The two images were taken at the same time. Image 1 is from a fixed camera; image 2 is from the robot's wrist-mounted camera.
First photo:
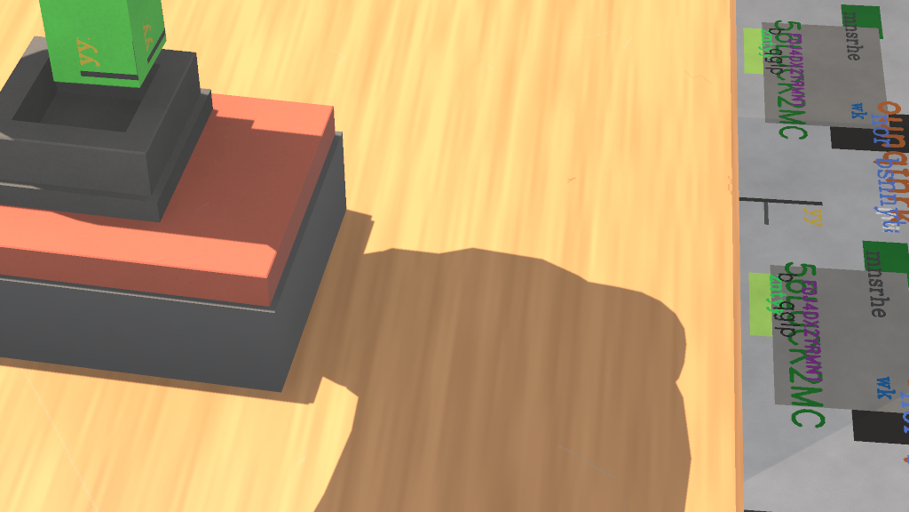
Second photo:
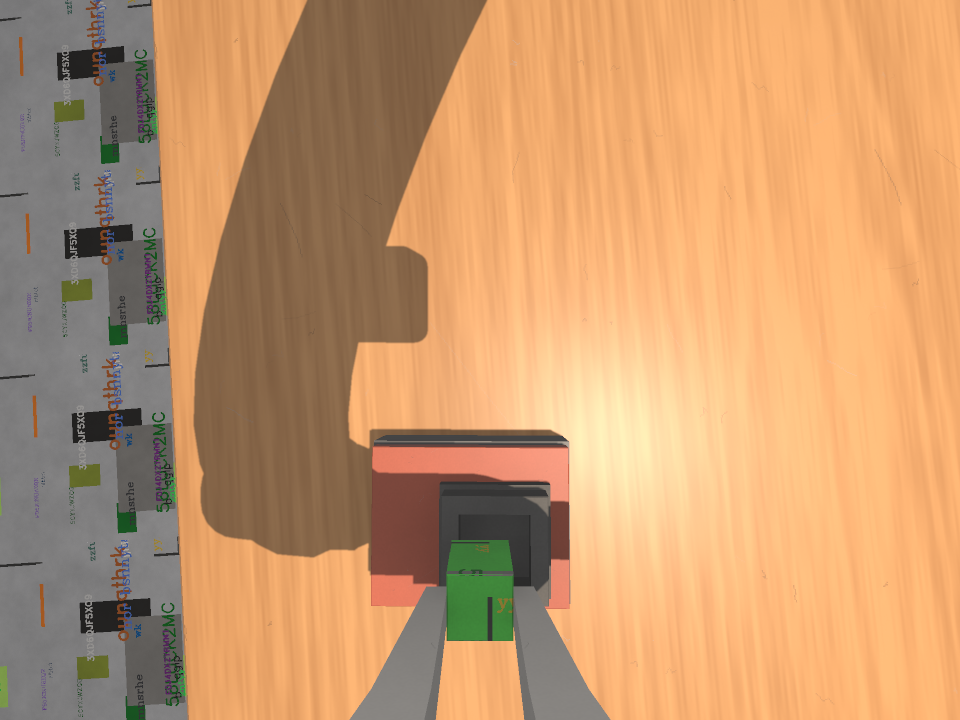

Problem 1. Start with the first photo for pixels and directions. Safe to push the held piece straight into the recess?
No. Swing the held piece's back end 3° toward the camera, pivoting on its leading end. Shift the held piece 6.4 mm left. Then guide it straight in.
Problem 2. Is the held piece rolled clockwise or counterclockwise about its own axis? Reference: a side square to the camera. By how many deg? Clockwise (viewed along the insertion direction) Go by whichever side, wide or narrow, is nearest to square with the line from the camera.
clockwise, 23°
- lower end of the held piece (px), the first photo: (111,62)
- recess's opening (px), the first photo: (87,91)
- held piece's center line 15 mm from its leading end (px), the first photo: (102,5)
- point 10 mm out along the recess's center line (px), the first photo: (81,56)
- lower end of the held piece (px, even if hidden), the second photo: (479,567)
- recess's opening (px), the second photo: (494,551)
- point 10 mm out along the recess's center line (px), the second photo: (494,560)
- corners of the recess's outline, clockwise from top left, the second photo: (458,514), (530,514), (530,588), (458,587)
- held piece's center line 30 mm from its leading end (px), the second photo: (479,607)
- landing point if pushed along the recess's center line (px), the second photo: (480,561)
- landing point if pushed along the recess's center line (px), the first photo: (114,84)
